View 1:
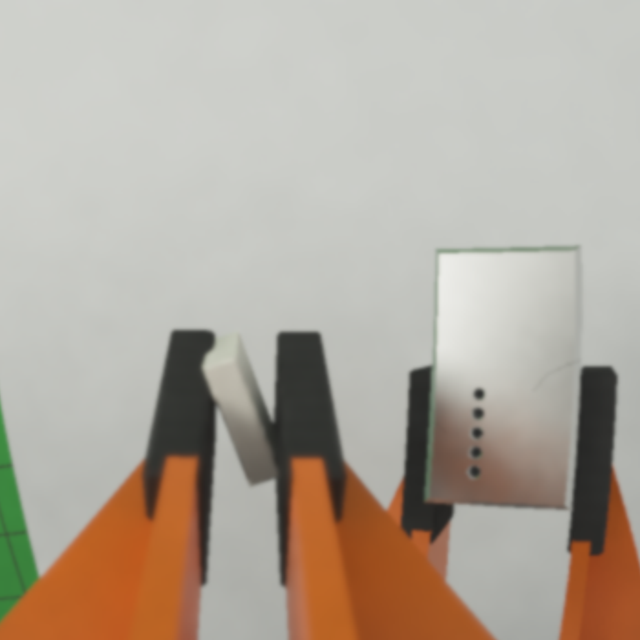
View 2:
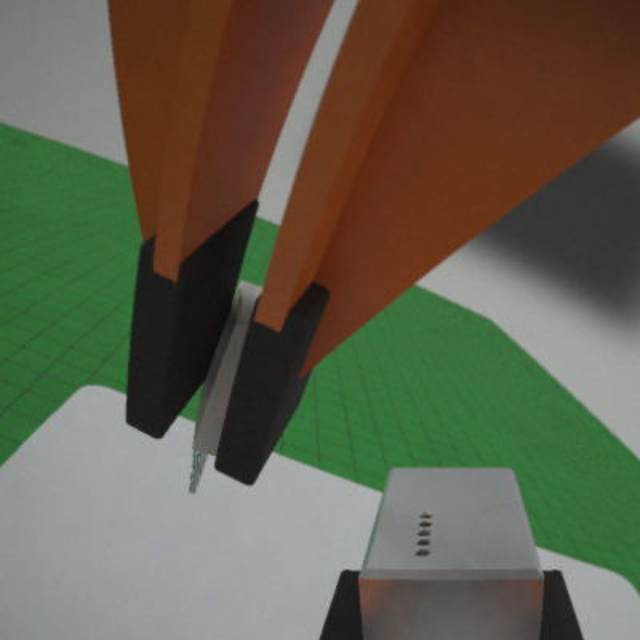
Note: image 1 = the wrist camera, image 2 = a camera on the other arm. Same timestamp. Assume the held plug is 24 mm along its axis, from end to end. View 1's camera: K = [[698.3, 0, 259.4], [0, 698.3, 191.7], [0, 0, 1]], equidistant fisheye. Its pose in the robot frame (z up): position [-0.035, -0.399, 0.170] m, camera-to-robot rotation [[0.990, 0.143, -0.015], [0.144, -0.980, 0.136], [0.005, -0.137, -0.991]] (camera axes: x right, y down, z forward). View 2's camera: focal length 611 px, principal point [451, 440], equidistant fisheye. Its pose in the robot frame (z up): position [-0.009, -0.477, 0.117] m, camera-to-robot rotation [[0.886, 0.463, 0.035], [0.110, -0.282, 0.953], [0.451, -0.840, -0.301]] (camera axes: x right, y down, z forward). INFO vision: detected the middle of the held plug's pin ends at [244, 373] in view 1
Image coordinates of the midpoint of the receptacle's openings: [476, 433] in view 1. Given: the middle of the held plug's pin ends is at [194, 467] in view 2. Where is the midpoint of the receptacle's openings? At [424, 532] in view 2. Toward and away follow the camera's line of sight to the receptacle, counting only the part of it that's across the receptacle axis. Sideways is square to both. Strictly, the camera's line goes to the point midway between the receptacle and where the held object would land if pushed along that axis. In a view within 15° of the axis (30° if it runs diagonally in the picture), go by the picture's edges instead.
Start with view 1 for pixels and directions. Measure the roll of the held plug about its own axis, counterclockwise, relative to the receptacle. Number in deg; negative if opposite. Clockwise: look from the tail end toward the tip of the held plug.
+21

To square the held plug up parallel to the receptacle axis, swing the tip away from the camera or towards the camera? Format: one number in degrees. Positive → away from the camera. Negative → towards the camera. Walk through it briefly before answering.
Tip at [244, 373]
20 mm back along its center line: [243, 413]
If it were straight, that would be at [159, 379]
The difference has a component of 61.3 px towards the camera
At about 7.9 px/mm, that's 61.3 / 7.9 = 7.8 mm
Its tail end leans asin(7.8 / 20) = 23° that way, so its tip points away from the camera
So: -23

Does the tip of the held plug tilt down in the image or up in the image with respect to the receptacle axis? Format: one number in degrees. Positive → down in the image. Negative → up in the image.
-17

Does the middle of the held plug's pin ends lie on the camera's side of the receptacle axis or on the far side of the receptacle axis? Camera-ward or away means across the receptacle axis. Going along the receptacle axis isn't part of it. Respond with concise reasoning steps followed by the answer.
View 1: tip at [244, 373], receptacle at [476, 433]
View 2: tip at [194, 467], receptacle at [424, 532]
Let g be the gap along the axis, d the offset away from view 1's camera, and s the offset downward in view 1
s ≈ -16.3 mm
In view 1 it looks 17.6 mm out along the axis: 0.21 g + 0.88 d + 0.43 s = 17.6
In view 2 it looks 8.5 mm out along the axis: 0.91 g - 0.12 d - 0.41 s = 8.5
Solving: g = 5.5 mm, d = 26.6 mm
So: Far side

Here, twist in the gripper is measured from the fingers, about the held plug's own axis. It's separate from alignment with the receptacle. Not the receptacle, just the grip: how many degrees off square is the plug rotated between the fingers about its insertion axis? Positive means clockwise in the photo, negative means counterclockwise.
-21°

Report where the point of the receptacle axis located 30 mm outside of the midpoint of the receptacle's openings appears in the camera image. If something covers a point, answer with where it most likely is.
[423, 480]

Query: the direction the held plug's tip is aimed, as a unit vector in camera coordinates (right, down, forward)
[-0.02, 0.04, 1.00]

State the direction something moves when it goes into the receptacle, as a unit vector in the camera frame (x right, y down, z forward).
[0.44, 0.19, 0.88]

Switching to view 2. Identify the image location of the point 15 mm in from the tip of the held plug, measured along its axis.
[227, 370]

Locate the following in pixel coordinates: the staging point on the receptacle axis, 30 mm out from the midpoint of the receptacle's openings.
[421, 268]

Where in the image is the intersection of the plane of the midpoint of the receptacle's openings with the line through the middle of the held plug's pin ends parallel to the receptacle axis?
[200, 507]

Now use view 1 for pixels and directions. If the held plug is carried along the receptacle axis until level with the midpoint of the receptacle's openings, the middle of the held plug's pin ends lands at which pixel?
[262, 371]
